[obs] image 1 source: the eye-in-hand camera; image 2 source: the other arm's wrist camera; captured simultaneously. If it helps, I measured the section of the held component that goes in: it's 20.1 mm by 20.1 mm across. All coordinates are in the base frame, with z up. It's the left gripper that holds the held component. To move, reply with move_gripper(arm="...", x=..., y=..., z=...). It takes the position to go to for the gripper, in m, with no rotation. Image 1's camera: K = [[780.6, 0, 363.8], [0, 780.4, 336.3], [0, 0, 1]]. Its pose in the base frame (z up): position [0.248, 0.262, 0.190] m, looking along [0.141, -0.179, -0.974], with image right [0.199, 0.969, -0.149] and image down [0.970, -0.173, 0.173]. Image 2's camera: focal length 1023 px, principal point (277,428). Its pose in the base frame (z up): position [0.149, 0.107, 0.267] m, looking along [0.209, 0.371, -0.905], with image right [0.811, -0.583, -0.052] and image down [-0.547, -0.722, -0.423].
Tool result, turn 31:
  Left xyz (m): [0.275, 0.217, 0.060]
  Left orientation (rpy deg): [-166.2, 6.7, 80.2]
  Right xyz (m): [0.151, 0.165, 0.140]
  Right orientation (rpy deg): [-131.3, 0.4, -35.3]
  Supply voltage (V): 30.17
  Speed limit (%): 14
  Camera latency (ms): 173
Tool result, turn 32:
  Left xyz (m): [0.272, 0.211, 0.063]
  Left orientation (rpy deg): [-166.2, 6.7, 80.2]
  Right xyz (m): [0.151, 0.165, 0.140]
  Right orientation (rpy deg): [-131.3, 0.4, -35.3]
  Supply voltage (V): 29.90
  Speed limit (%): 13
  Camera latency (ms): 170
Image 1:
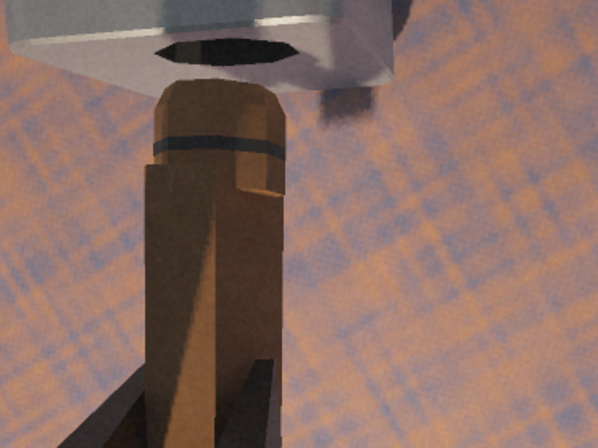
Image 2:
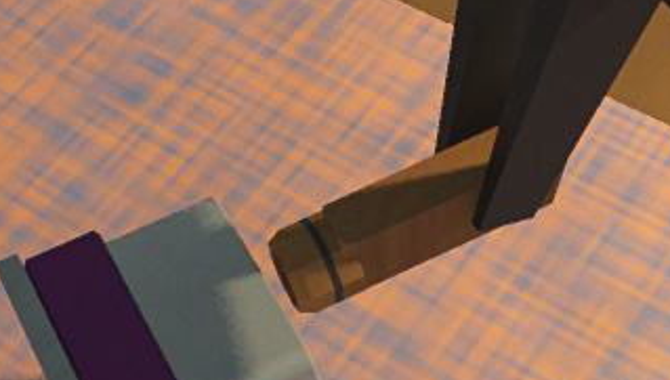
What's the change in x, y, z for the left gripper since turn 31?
[-0.003, -0.006, 0.003]
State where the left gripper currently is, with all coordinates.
[0.272, 0.211, 0.063]
